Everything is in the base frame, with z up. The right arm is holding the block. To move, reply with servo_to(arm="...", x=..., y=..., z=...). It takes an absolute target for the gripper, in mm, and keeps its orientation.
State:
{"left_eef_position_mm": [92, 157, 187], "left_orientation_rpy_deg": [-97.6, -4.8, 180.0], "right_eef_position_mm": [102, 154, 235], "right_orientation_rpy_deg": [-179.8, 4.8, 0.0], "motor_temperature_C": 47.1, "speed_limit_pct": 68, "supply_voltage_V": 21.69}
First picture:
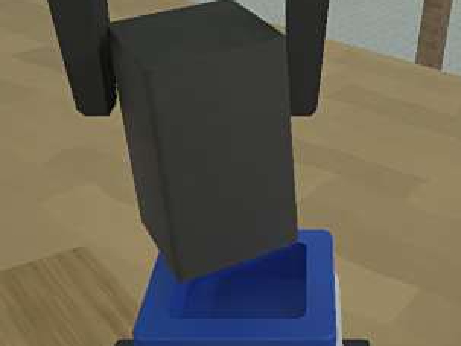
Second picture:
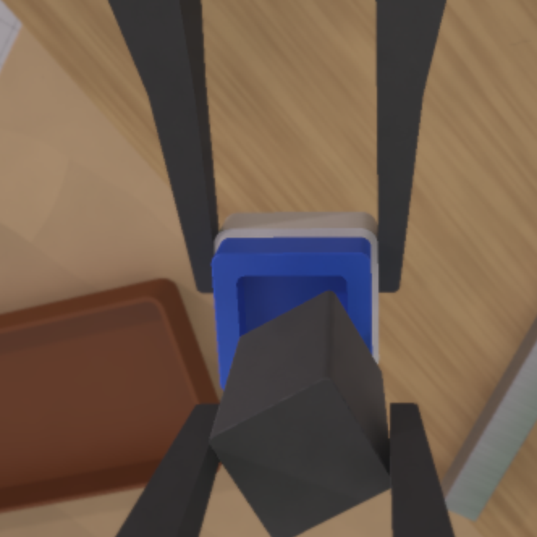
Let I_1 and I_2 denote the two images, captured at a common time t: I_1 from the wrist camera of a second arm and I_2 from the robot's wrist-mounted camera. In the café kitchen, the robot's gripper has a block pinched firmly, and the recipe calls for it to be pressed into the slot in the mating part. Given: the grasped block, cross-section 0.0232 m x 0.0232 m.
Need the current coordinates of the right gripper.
[102, 154, 235]
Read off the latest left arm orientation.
[-97.6, -4.8, 180.0]
